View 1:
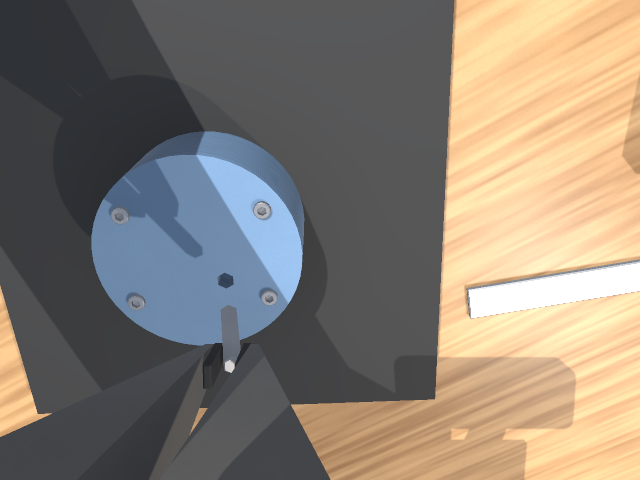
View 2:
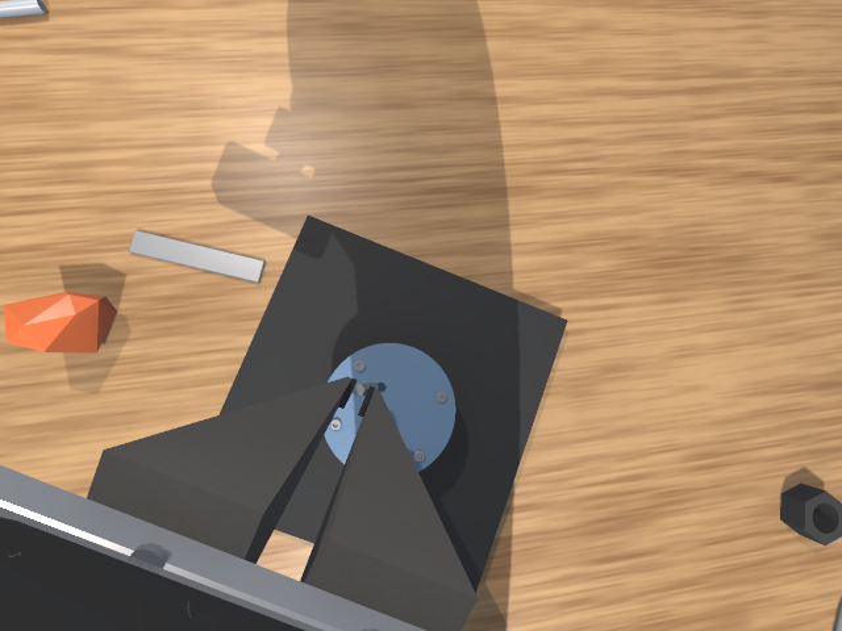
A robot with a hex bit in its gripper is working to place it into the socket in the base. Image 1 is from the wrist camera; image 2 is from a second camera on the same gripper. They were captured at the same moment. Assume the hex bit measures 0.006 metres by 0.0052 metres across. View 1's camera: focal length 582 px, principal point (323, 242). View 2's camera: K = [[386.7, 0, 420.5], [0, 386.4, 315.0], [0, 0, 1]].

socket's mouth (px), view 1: (225, 280)
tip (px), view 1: (228, 312)
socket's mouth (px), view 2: (380, 387)
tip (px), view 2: (373, 387)
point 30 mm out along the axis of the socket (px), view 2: (380, 393)
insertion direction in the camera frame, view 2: [-0.10, 0.10, 0.99]
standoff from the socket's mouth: 22 mm
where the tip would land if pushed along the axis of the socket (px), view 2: (374, 384)
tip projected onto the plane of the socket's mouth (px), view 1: (237, 281)

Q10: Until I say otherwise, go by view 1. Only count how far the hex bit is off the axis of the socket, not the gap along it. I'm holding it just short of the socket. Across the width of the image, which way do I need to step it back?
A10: To the left.

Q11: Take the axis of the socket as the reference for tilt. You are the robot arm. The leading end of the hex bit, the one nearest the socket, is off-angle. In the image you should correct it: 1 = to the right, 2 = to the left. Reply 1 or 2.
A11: 1

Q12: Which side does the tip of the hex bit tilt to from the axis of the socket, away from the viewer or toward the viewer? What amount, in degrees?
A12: 4.3° away

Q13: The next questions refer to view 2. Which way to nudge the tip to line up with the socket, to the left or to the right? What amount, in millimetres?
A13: 4 mm right

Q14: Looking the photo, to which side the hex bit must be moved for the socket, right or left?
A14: Right
